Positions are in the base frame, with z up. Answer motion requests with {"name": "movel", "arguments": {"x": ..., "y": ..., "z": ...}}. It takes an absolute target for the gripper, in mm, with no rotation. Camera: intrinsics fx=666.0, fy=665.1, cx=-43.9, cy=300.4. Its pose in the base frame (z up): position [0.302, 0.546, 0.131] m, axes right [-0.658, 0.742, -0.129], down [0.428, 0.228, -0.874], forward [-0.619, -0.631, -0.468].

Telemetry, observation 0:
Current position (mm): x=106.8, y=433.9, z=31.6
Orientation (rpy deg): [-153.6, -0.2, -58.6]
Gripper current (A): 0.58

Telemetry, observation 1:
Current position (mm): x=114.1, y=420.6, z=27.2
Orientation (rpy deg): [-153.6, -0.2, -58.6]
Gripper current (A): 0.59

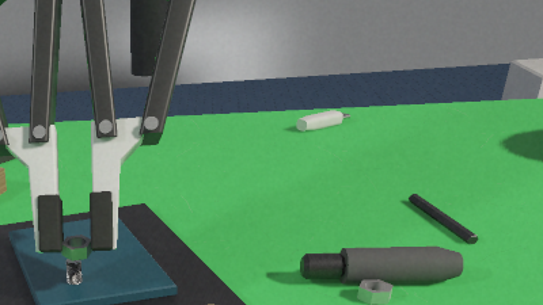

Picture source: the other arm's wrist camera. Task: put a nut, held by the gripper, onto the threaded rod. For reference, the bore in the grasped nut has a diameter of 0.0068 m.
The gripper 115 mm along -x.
{"name": "movel", "arguments": {"x": -0.9, "y": 420.6, "z": 27.2}}
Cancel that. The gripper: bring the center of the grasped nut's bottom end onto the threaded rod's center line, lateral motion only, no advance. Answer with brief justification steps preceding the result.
Now at x=114.1, y=420.6, z=27.2
Move by x=-7.1, y=-6.6, z=0.0
x: 114.1 - 7.1 = 107.0
y: 420.6 - 6.6 = 414.0
z: 27.2 + 0.0 = 27.2
=> {"name": "movel", "arguments": {"x": 107.0, "y": 414.0, "z": 27.2}}
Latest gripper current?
0.59 A
